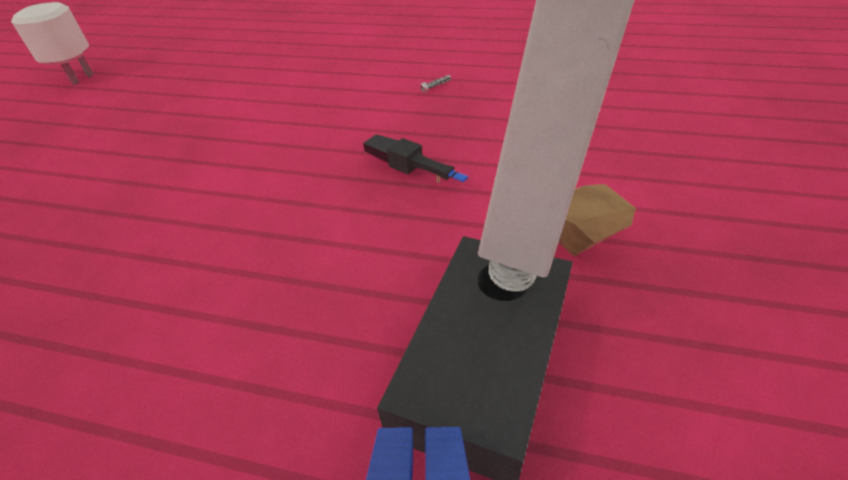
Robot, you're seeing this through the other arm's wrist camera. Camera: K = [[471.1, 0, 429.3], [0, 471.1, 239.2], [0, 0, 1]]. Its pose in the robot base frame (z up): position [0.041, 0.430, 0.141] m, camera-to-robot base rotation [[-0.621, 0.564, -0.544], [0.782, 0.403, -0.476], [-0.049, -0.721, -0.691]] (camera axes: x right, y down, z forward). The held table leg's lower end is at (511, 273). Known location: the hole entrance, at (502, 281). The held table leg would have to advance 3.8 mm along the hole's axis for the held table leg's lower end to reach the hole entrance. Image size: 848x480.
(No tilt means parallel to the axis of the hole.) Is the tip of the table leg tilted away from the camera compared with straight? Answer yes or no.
yes
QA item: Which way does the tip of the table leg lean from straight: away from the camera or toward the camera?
The tip leans 2° away from the camera.
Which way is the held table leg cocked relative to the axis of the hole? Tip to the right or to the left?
Left
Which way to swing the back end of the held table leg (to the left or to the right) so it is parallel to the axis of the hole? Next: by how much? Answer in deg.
Left, 6°
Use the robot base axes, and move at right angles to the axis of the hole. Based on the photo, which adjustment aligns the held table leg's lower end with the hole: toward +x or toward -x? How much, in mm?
+x, 1.6 mm
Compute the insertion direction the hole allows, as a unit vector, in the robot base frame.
[0.00, 0.00, -1.00]
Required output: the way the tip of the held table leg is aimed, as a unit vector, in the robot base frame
[0.01, -0.11, -0.99]
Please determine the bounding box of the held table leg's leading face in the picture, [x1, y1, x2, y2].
[490, 256, 533, 290]
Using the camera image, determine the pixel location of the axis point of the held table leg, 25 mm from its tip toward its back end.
(526, 220)
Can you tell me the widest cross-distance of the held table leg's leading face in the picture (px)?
44 px
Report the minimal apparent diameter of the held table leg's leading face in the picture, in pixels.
33 px
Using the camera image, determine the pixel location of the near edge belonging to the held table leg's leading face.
(510, 290)
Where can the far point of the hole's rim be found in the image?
(504, 262)
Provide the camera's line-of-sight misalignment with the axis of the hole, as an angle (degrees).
41°
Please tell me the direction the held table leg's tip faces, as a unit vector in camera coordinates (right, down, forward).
[-0.04, 0.68, 0.73]
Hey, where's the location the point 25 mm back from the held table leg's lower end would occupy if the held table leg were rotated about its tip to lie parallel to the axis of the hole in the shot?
(517, 216)
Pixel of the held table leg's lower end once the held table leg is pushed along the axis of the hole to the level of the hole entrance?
(510, 280)
